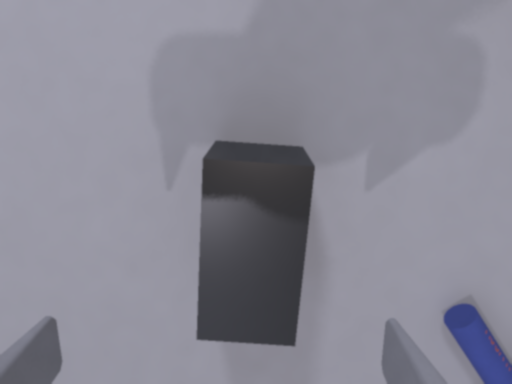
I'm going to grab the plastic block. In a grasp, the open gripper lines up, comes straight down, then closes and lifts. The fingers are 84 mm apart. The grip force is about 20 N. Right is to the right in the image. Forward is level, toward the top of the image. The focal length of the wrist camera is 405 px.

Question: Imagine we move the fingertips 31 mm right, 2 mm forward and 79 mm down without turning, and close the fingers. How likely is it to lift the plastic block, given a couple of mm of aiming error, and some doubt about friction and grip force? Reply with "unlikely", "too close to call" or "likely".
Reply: too close to call

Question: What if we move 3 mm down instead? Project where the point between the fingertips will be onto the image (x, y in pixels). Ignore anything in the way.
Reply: (221, 335)
